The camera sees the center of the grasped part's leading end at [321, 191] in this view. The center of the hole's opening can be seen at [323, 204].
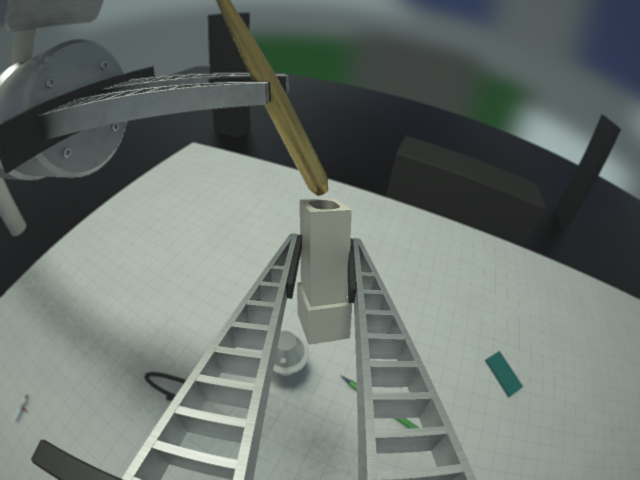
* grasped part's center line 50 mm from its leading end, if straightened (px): [323, 52]
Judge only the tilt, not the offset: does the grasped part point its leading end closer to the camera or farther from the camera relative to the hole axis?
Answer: farther
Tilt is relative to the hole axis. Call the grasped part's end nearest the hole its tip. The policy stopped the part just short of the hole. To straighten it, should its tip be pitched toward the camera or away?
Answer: Its tip should be pitched toward the camera.
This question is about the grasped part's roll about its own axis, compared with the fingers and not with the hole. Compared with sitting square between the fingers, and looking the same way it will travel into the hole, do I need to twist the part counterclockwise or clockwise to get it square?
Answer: clockwise
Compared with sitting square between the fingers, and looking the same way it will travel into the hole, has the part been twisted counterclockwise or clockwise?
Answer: counterclockwise
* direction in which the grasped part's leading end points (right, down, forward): [0.42, 0.78, 0.46]
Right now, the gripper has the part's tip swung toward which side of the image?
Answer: Right
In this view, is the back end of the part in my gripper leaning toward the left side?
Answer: Yes
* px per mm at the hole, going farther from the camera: 0.6
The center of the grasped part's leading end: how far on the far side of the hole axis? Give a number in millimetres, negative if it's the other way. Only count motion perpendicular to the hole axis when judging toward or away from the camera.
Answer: 0.1
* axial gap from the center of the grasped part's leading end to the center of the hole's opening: 4.9 mm
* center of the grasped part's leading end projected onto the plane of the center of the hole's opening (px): [321, 204]
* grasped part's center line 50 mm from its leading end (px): [256, 63]
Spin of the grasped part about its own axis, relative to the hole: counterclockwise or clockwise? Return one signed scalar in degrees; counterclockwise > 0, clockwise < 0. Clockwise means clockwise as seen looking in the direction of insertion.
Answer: -10
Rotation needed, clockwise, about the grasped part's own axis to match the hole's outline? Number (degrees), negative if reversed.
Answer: -10
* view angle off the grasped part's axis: 70°
